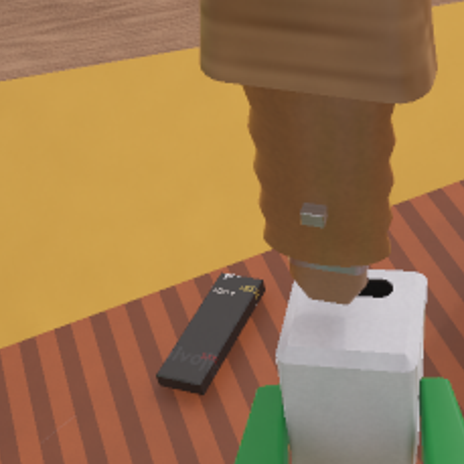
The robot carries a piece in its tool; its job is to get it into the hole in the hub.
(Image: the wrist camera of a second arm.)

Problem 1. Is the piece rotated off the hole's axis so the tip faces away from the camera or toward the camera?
away

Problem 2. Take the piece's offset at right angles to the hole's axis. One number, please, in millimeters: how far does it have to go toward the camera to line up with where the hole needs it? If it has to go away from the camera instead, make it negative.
-4.1 mm

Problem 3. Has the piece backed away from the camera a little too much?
No

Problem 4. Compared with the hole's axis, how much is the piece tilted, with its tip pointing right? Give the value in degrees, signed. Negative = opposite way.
-1

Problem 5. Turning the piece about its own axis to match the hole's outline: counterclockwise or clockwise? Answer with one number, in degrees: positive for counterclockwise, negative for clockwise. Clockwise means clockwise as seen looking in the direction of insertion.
6

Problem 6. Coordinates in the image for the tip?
(329, 297)

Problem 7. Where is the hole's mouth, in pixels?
(353, 286)

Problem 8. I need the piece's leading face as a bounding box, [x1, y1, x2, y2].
[307, 289, 352, 304]

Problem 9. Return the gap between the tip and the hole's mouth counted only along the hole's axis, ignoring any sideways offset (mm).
2.0 mm

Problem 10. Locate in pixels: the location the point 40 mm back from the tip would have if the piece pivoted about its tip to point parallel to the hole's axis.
(309, 13)

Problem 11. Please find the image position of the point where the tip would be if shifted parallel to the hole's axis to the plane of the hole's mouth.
(330, 307)

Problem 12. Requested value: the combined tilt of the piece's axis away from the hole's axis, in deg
7°
